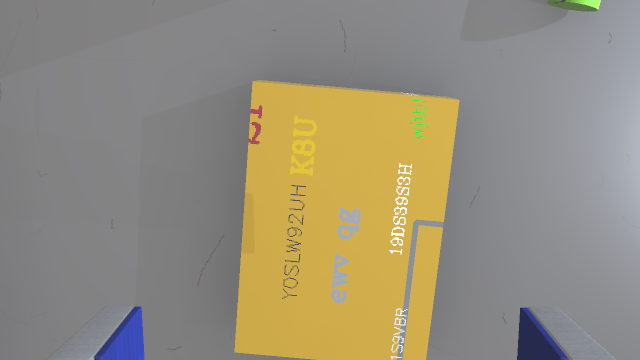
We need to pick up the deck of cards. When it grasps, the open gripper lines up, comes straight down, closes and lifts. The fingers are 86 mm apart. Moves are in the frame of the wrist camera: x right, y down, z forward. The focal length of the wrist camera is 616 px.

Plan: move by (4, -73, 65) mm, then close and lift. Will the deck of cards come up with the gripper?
Yes.
